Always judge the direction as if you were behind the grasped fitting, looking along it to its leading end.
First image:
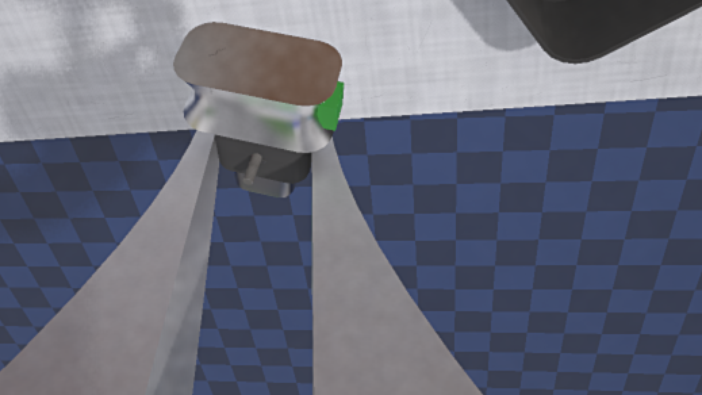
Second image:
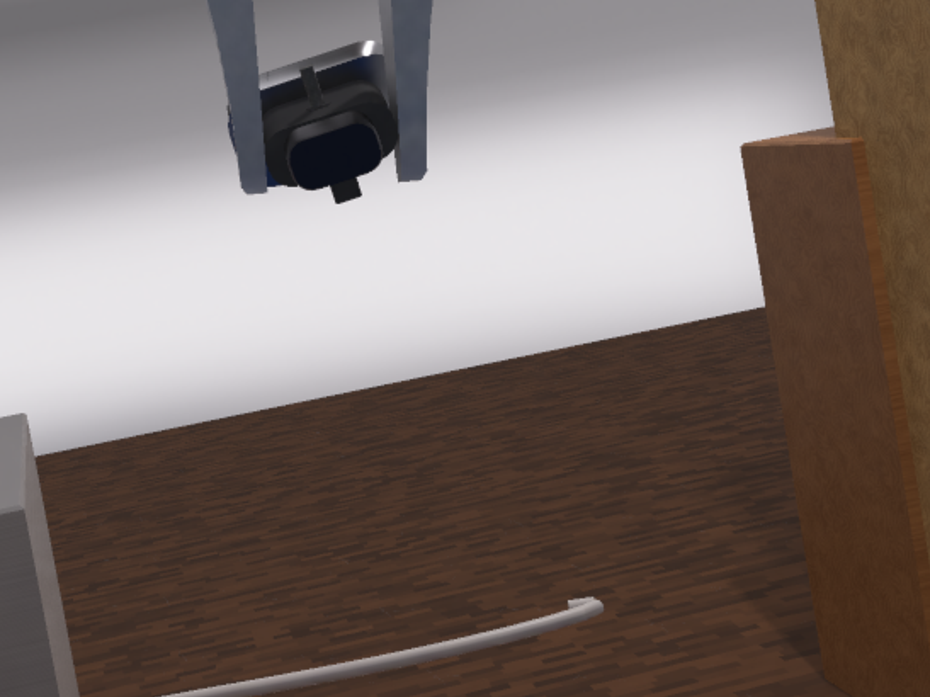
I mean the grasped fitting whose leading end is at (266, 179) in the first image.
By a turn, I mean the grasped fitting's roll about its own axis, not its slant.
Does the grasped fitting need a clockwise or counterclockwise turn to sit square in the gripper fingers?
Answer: counterclockwise
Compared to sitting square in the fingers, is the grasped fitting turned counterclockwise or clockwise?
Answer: clockwise
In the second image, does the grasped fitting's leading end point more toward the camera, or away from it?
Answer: toward
